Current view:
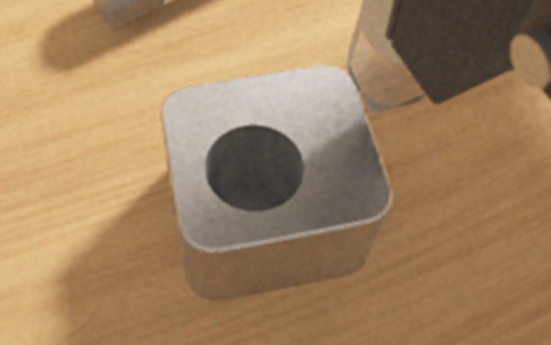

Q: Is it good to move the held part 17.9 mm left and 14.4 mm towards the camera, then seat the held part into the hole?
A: No. Swing the held part's rear end 3° left and 5° away from the camera, pivoting on its tip. Then make that move, and guide it straight in.
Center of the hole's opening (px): (254, 166)
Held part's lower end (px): (376, 103)
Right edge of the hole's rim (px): (303, 176)
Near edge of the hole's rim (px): (243, 210)
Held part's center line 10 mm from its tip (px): (388, 74)
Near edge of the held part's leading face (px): (375, 113)
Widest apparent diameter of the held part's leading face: 22 px
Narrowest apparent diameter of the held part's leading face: 19 px
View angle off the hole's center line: 28°
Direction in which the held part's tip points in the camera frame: [-0.05, 0.56, 0.82]
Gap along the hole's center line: 3.3 mm
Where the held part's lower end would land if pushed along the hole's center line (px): (373, 114)
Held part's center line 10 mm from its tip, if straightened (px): (386, 69)
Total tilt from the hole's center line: 6°
